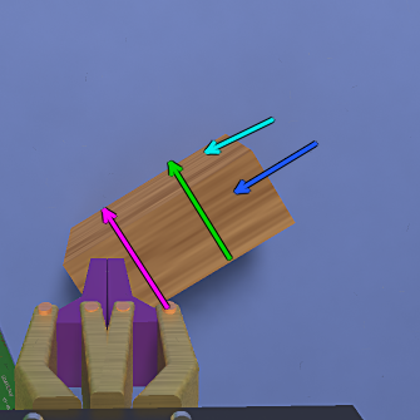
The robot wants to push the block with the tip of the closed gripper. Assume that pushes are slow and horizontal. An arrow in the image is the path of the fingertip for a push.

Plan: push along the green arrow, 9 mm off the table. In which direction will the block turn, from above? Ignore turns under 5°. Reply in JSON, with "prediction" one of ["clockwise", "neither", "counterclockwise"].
{"prediction": "counterclockwise"}
